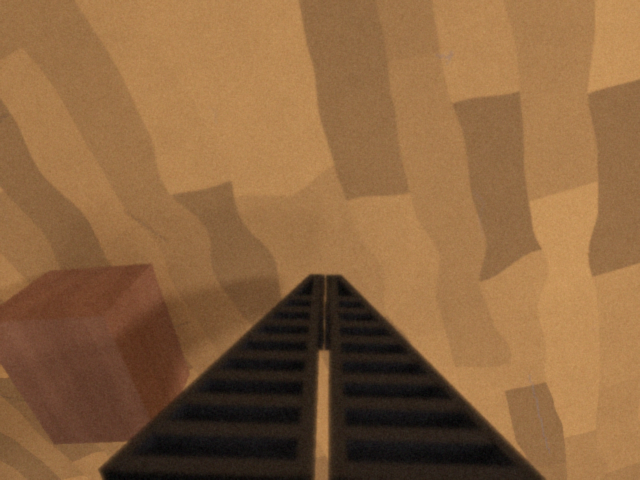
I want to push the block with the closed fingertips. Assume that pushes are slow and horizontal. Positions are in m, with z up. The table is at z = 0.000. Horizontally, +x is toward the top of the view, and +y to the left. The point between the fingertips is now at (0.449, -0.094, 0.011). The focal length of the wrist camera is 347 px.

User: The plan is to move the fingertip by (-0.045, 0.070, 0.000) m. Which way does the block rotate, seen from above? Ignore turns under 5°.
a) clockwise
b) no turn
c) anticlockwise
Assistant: a
